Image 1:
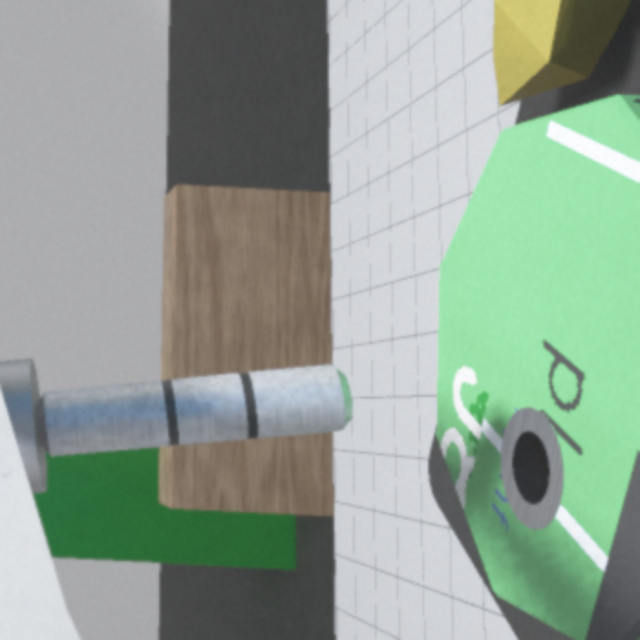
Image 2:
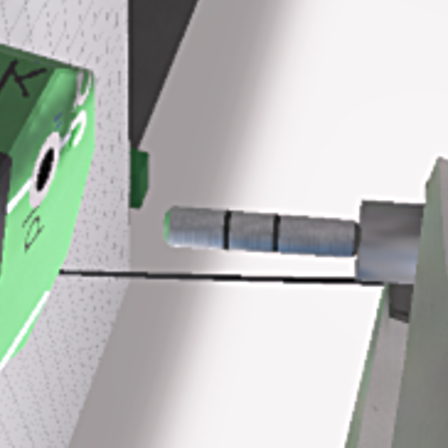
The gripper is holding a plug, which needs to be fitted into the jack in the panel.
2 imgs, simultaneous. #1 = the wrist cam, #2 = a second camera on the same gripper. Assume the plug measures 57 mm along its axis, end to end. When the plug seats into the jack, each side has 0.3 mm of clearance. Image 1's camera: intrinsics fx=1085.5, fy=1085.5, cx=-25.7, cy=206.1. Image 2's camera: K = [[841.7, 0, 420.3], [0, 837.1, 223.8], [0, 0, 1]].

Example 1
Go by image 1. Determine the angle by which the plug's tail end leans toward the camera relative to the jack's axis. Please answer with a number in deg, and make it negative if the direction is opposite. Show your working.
If it were straight, the plug would be seen about 70° from end-on
It's seen about 79° from end-on
Its tail end leans 79 - 70 = 9° away from the camera, so its tip points toward the camera
So: -9
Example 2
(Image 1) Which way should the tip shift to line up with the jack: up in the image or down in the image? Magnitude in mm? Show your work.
Tip at (346, 396), jack at (531, 467)
Gap along the axis ≈ 18.1 mm
Pushed straight in, it lands at (532, 406)
Its miss has a component of 61.7 px up in the image
Scale that way ≈ 10.55 px/mm
Offset = 61.7 / 10.55 = 5.8 mm
So: down, 5.8 mm
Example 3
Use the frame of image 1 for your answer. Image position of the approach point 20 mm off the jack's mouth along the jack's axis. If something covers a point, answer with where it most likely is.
(325, 457)
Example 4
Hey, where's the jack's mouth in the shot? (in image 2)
(44, 169)
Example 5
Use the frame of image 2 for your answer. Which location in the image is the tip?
(165, 225)
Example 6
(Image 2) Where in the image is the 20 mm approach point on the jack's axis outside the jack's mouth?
(181, 207)
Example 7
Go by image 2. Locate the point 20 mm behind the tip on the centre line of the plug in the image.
(295, 235)
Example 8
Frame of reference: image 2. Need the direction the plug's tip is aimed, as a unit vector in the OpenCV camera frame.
[-0.99, -0.08, -0.13]
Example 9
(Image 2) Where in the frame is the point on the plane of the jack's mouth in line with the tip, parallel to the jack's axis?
(46, 193)
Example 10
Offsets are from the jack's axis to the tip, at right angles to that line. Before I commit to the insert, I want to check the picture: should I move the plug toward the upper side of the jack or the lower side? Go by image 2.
Move it toward the upper side in the picture.
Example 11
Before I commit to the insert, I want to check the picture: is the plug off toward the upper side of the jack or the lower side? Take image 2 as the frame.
It's off toward the lower side in the picture.
